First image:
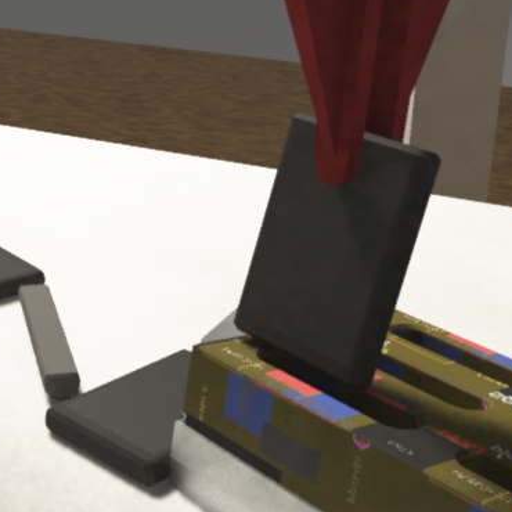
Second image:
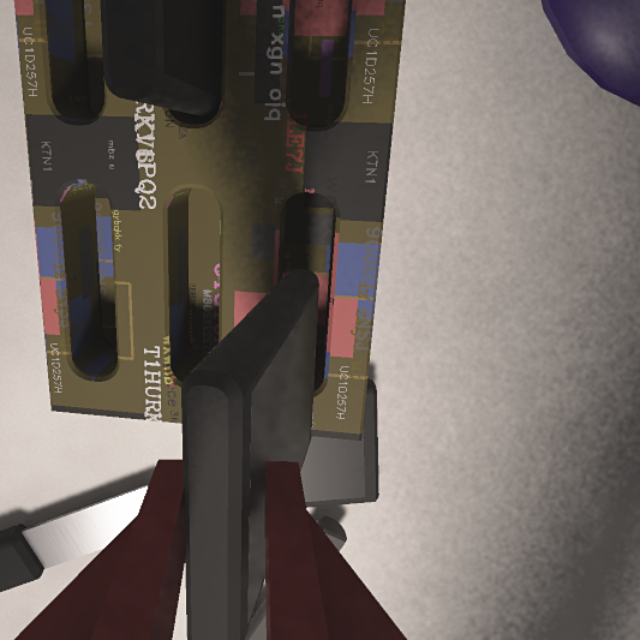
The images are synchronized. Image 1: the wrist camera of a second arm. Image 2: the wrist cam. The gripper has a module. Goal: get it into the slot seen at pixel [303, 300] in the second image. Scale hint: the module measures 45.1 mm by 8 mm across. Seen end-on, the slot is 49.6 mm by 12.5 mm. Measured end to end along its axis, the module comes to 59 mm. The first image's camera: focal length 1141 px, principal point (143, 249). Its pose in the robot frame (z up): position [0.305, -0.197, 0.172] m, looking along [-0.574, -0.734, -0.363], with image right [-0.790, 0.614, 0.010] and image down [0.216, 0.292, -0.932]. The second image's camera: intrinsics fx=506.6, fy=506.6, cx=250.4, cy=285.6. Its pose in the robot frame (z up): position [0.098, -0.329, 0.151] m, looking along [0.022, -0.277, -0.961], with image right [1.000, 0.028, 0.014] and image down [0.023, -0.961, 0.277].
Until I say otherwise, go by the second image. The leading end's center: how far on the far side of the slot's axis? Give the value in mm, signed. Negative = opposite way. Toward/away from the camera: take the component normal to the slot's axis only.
14.3
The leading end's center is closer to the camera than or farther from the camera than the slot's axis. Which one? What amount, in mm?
14.3 mm farther
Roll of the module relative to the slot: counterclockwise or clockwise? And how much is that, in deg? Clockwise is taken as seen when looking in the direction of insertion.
1° counterclockwise
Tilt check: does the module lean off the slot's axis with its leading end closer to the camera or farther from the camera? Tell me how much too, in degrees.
0°
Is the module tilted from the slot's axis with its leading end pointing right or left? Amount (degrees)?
9° right
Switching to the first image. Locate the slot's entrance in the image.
(337, 385)
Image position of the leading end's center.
(297, 357)
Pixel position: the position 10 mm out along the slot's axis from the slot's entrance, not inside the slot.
(344, 348)
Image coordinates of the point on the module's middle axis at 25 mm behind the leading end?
(325, 264)
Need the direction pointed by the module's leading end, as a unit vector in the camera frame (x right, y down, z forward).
[-0.25, 0.95, 0.18]
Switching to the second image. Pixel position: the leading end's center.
(299, 360)
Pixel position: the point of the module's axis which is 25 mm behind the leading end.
(273, 410)
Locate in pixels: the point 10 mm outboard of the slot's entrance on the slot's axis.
(301, 314)
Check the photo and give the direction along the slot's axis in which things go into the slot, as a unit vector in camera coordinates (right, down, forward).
[0.13, -0.27, 0.95]
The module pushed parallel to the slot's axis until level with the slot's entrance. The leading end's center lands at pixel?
(299, 356)
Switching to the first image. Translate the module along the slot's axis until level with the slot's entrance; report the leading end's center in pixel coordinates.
(296, 364)
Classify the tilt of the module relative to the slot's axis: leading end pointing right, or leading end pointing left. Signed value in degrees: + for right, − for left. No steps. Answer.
-6
